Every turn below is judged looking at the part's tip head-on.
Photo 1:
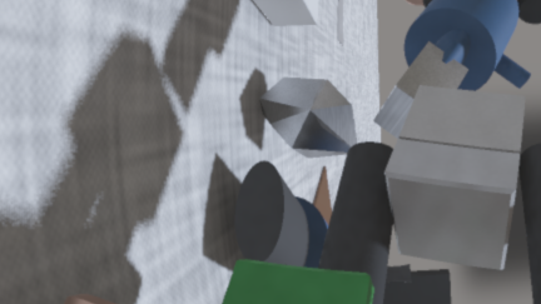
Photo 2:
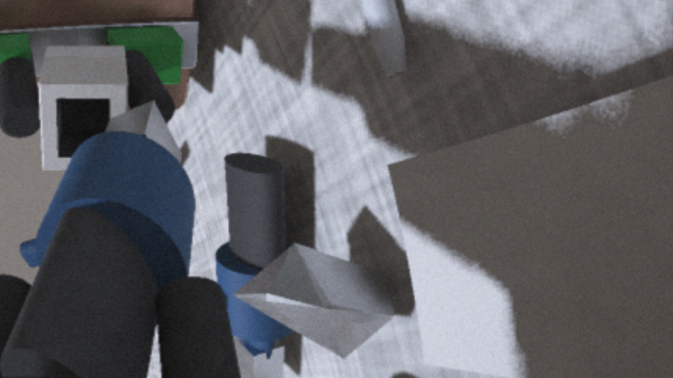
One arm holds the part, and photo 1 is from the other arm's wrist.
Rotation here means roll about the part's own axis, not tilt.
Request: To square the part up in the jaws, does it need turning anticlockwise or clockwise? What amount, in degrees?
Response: 30 degrees anticlockwise
